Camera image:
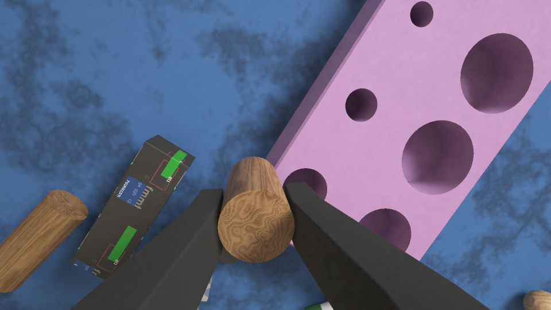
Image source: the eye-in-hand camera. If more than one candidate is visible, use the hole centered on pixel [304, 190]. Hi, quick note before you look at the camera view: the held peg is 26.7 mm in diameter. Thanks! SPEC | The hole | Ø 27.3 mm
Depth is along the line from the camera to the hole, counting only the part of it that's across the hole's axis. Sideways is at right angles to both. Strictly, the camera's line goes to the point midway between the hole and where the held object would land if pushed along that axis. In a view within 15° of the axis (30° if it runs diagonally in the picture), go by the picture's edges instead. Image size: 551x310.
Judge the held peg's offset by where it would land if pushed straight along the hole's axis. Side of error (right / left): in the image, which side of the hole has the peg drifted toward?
Left
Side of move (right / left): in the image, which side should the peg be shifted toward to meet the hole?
Right
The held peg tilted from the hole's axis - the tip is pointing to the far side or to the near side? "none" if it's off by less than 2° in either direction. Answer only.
none
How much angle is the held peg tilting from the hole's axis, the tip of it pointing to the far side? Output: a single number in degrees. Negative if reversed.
+1
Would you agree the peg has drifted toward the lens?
Yes
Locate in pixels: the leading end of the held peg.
(253, 180)
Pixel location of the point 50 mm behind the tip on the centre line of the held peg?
(255, 211)
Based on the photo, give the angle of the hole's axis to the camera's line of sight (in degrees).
20°
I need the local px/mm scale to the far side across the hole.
1.6
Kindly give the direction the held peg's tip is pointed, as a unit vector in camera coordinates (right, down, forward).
[-0.08, -0.17, 0.98]
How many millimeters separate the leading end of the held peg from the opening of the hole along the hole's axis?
10.2 mm
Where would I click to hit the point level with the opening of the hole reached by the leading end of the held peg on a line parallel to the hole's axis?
(252, 175)
